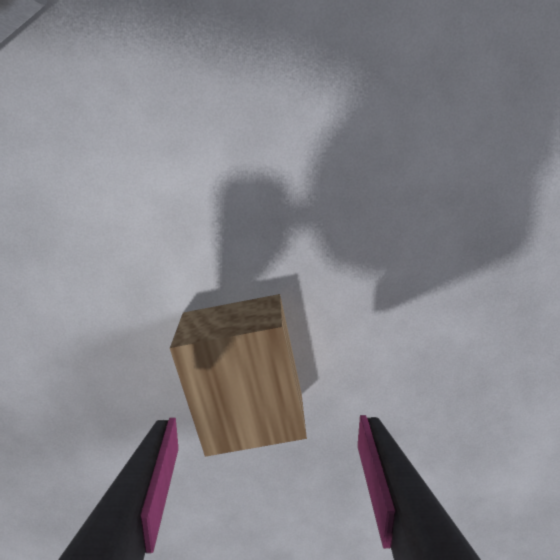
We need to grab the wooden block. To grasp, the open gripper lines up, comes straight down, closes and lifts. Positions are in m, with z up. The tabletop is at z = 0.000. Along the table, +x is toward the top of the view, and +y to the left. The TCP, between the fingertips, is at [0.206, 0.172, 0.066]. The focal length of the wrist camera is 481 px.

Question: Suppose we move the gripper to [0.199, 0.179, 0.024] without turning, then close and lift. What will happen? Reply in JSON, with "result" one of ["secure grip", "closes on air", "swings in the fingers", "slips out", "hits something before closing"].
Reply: {"result": "secure grip"}
